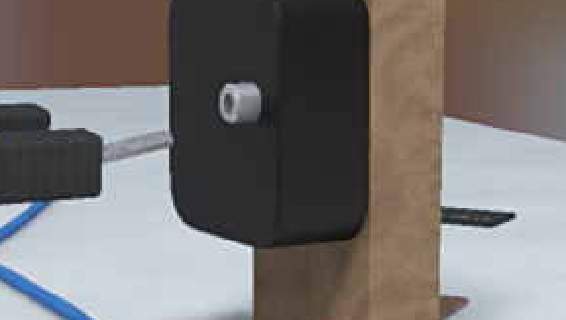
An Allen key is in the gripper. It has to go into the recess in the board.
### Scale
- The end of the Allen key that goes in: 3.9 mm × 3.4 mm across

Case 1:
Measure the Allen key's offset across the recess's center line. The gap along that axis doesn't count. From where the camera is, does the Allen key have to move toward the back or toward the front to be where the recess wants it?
front
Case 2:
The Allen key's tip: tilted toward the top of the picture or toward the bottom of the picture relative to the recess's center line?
up
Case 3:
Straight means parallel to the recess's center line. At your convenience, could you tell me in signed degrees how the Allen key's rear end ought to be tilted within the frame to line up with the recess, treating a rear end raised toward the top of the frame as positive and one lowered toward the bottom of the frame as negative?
+9°
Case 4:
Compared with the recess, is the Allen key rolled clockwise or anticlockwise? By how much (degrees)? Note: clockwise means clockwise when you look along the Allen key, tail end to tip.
Unclear from this view: probably between 33° clockwise and 16° anticlockwise. A closer look or another angle would help.
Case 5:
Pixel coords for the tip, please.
(169, 138)
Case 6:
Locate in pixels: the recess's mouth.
(228, 103)
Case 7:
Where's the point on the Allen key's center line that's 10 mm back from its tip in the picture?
(126, 148)
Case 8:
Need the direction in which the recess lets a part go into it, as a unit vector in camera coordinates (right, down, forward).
[0.85, -0.07, 0.53]
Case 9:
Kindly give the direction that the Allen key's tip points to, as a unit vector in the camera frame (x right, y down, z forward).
[0.82, -0.23, 0.52]
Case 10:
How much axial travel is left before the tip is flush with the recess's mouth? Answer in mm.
9.0 mm
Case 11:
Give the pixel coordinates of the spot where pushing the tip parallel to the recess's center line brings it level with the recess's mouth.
(207, 135)
